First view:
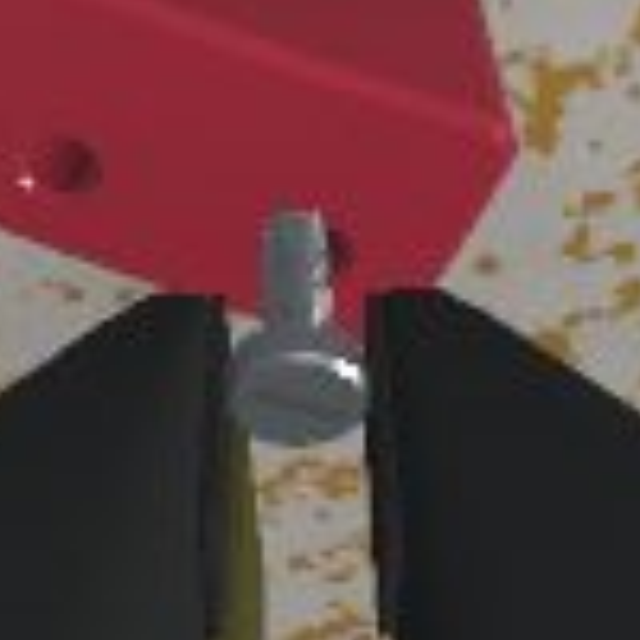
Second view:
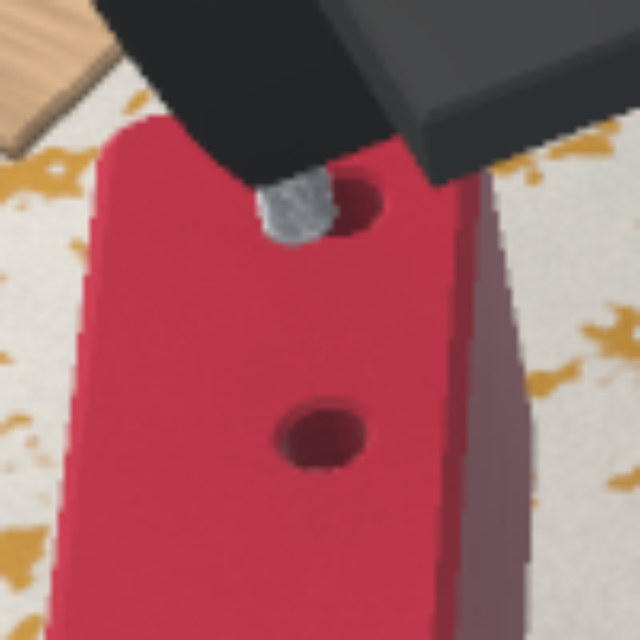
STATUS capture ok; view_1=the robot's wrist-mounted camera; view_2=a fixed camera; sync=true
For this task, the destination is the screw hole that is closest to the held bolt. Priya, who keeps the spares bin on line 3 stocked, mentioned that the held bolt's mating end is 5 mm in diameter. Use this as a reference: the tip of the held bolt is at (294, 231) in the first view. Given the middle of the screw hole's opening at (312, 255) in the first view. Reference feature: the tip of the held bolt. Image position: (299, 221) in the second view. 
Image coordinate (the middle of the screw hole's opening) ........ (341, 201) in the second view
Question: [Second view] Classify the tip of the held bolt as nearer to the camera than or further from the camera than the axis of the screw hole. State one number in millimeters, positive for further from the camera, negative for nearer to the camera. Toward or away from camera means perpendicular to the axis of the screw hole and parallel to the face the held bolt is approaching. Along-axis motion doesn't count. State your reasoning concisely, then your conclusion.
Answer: The second view: tip at (299, 221), screw hole at (341, 201)
The first view: tip at (294, 231), screw hole at (312, 255)
Let g be the gap along the axis, d the offset away from the second view's camera, and s the offset to the right in the second view
s ≈ -3.0 mm
In the second view it looks -0.7 mm out along the axis: 0.71 g + 0.7 d = -0.7
In the first view it looks -1.3 mm across the axis (right is positive): 0.97 d - 0.26 s = -1.3
Solving: g = 1.1 mm, d = -2.1 mm
Answer: -2.1

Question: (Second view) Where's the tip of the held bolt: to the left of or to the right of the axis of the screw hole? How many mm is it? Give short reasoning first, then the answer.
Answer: Tip at (299, 221), screw hole at (341, 201)
Gap along the axis ≈ 1.2 mm
Pushed straight in, it lands at (301, 232)
Its miss has a component of 45.5 px to the left
Scale that way ≈ 15.09 px/mm
Offset = 45.5 / 15.09 = 3.0 mm
Answer: 3.0 mm left
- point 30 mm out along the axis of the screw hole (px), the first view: (320, 517)
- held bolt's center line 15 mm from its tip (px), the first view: (296, 351)
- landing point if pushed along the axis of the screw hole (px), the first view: (294, 223)

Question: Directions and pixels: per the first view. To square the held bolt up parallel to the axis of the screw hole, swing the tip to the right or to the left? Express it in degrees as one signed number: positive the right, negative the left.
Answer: 0
